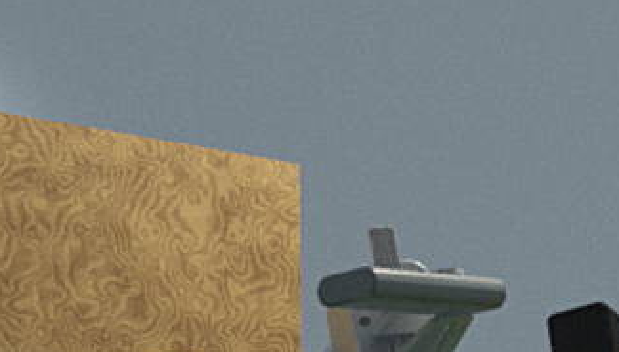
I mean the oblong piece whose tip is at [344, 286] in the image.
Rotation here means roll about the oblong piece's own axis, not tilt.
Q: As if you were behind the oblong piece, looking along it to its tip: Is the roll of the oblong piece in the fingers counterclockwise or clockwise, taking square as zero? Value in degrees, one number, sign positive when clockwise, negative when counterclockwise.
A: -10.4
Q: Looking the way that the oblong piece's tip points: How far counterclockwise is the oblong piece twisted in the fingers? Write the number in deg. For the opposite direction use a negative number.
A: 10.4
